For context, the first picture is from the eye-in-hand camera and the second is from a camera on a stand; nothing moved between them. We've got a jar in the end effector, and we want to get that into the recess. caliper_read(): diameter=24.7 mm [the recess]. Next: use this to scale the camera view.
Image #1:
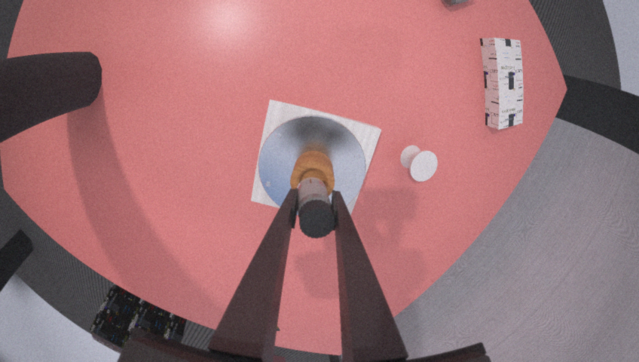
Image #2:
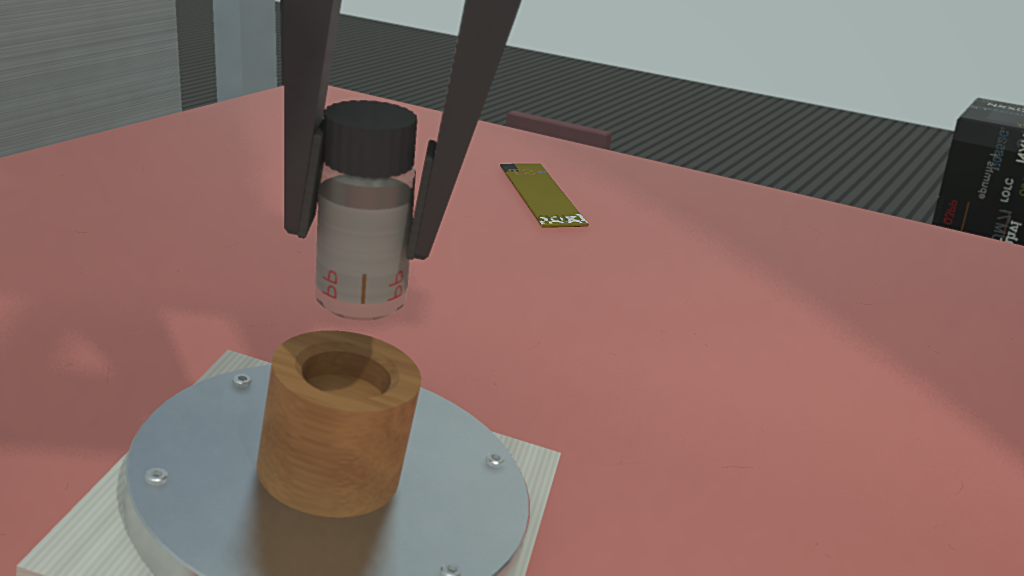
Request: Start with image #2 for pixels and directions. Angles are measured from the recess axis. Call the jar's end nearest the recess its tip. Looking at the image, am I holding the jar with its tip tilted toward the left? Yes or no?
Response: No
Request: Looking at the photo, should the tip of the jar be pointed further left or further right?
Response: It should be pointed further left.
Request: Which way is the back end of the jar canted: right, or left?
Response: It's canted left.
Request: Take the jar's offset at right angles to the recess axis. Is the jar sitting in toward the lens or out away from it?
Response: in
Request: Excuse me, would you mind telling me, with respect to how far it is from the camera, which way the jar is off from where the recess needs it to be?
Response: Too near the camera
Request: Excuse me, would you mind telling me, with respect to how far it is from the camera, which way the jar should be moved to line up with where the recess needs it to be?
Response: Farther from the camera
